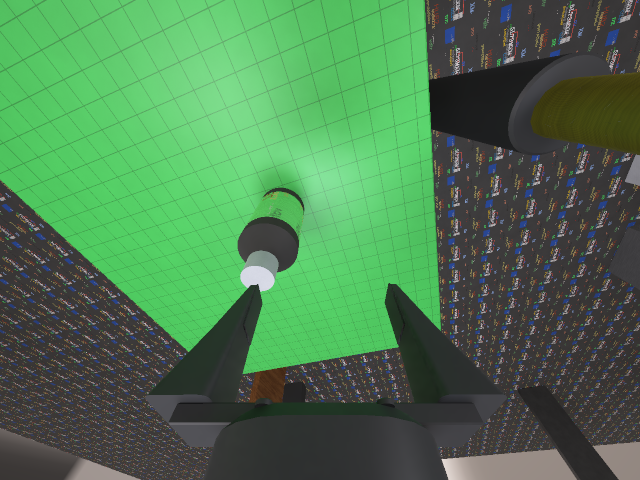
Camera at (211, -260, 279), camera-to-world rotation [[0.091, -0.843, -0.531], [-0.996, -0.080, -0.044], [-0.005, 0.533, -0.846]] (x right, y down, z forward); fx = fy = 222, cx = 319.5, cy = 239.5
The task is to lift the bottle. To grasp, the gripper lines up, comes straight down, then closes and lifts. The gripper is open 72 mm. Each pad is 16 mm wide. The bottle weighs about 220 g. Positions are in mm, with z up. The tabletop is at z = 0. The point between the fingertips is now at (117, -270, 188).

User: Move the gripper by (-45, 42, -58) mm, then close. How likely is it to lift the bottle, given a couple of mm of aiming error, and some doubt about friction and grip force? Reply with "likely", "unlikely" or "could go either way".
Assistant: could go either way

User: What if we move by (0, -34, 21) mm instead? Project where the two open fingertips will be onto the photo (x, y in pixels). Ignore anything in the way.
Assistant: (320, 329) and (464, 329)

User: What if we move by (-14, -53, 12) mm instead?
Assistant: (350, 333) and (477, 332)

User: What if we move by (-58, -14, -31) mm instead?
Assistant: (290, 317) and (376, 317)

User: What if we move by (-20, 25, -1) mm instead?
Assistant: (222, 313) and (338, 312)
